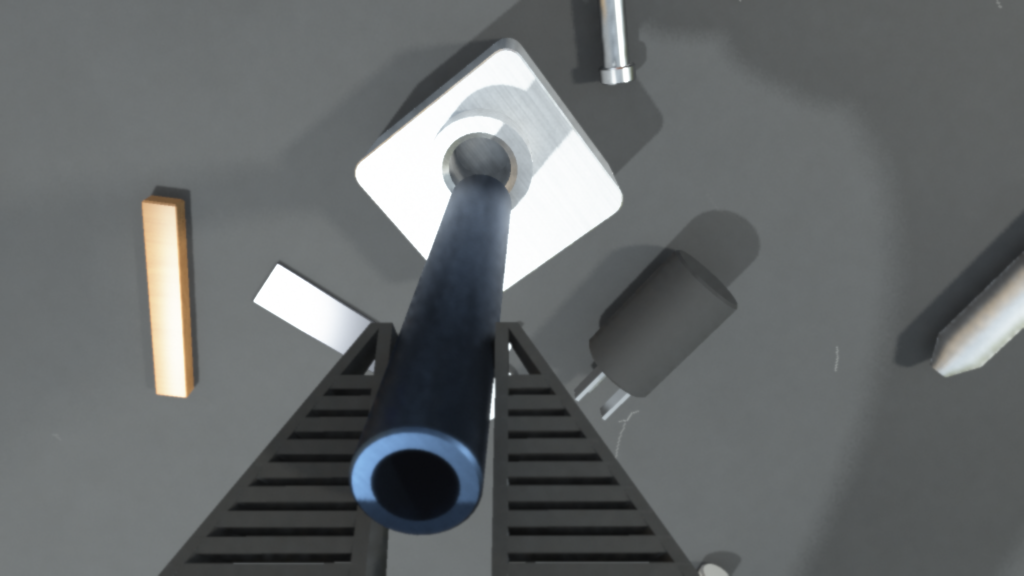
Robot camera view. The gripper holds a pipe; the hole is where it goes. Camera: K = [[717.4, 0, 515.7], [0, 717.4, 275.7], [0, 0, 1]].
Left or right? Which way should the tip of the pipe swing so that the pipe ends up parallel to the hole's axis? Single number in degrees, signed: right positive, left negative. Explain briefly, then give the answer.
Tip at (480, 204)
50 mm back along its center line: (464, 274)
If it were straight, that would be at (469, 275)
The difference has a component of 5.5 px left
At about 4.59 px/mm, that's 5.5 / 4.59 = 1.2 mm
Its back end leans asin(1.2 / 50) = 1° that way, so its tip points right
Answer: -1
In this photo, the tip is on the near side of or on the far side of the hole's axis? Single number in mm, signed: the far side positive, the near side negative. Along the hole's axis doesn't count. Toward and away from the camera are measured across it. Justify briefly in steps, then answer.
Tip at (480, 204), hole at (479, 169)
Gap along the axis ≈ 4.1 mm
Pushed straight in, it lands at (481, 200)
Its miss has a component of 29.5 px to the far side
Scale that way ≈ 3.39 px/mm
Offset = 29.5 / 3.39 = 8.7 mm
Answer: 8.7
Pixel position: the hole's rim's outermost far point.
(474, 199)
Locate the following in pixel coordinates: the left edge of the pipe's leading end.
(449, 199)
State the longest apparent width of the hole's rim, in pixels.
63 px
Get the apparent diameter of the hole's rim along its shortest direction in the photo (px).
60 px
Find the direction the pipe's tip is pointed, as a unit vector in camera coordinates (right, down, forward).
[0.02, -0.40, 0.92]
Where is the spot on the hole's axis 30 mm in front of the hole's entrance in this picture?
(473, 202)
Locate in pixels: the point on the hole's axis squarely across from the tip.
(478, 173)
